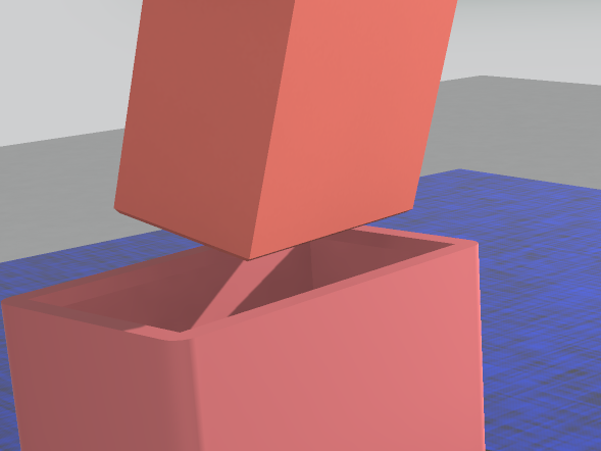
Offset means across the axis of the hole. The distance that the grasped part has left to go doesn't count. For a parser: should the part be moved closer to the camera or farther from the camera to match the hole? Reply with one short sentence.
It should be moved closer to the camera.
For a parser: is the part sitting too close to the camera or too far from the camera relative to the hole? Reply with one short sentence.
It is too far from the camera.
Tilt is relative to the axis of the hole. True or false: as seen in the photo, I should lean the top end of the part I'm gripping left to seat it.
True
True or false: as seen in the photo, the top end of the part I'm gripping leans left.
False
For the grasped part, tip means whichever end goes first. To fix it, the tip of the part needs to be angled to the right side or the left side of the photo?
It needs to be angled to the right side.
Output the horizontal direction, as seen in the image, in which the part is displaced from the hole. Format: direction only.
right
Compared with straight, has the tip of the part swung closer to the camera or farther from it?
farther
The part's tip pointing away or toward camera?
away
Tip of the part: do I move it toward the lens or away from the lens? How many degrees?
Toward the lens, 5°
